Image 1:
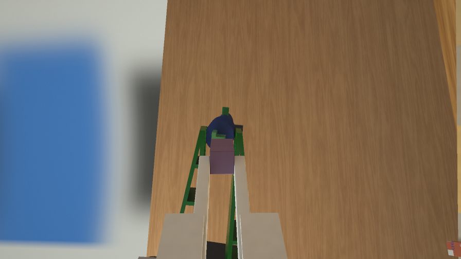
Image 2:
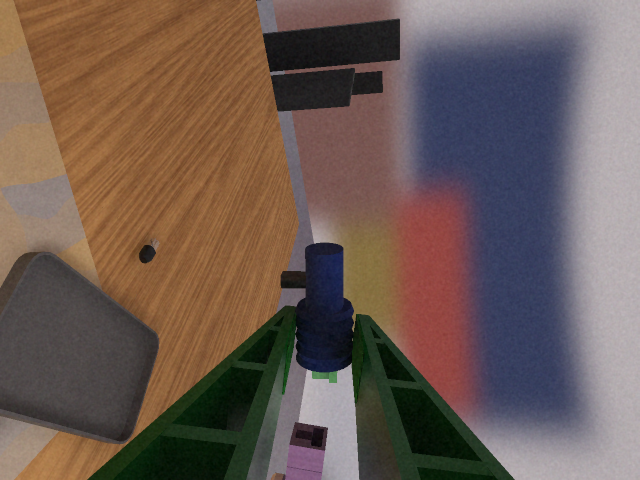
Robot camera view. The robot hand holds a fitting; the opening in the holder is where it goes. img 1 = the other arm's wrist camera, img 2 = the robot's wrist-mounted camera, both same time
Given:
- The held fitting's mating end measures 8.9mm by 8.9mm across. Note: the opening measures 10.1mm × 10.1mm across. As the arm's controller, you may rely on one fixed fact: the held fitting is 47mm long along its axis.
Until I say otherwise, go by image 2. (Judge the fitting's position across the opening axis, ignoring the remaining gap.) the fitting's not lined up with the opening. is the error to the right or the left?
to the right
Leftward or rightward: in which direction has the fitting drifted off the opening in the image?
Rightward
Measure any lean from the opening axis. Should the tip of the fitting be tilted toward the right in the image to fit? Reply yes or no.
no
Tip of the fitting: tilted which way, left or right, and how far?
6.9° to the right
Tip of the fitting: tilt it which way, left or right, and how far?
6.9° to the left
